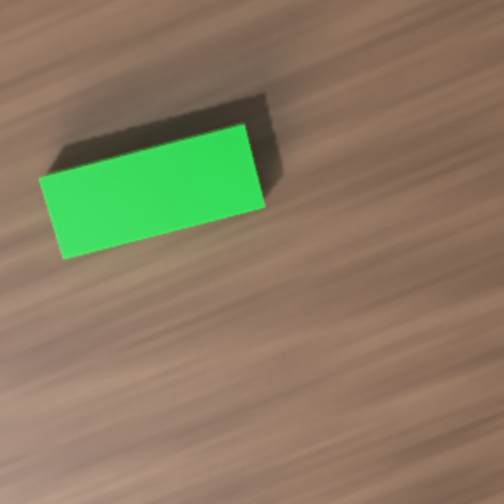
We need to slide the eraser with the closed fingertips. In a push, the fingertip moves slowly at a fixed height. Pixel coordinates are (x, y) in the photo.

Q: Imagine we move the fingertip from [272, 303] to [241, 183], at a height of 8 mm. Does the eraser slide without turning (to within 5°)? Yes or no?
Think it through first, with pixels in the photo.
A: In the photo, it goes mostly up.
The center of mass is at [154, 190].
The push's line passes right of the center of mass.
Pushing up, right of the center of mass, turns it counterclockwise.
Answer: No
